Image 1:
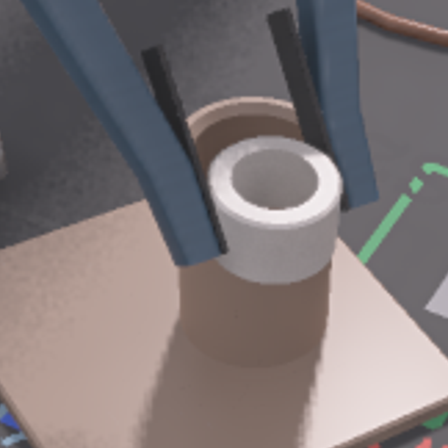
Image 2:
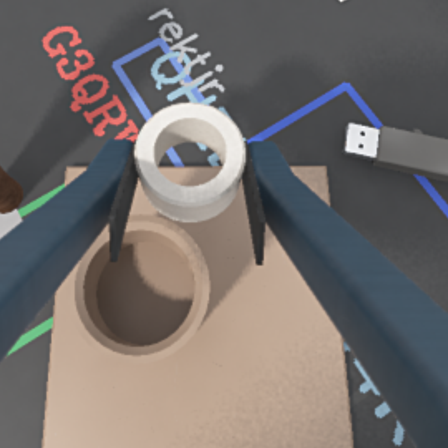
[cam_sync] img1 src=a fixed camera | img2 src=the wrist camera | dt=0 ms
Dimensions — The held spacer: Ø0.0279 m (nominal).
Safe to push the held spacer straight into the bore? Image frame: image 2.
Not yet. Tilt the held spacer's back end 3° toward the bottom of the picture, pivoting on its leading end. Move the held spacer 13.8 mm to the left and 29.8 mm toward the bottom of the picture. Then push it straight in.
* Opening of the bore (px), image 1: (256, 147)
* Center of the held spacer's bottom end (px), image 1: (271, 236)
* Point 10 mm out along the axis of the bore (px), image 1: (256, 112)
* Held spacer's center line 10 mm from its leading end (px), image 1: (273, 202)
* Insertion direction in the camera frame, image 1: [-0.09, 0.65, 0.76]
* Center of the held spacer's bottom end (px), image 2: (190, 172)
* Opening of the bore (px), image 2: (138, 285)
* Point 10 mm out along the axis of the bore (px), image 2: (134, 282)
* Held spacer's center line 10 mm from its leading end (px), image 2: (190, 160)
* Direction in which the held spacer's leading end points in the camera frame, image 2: [0.02, 0.42, 0.91]
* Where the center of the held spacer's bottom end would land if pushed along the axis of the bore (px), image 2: (190, 174)
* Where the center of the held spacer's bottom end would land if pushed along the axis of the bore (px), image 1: (271, 244)
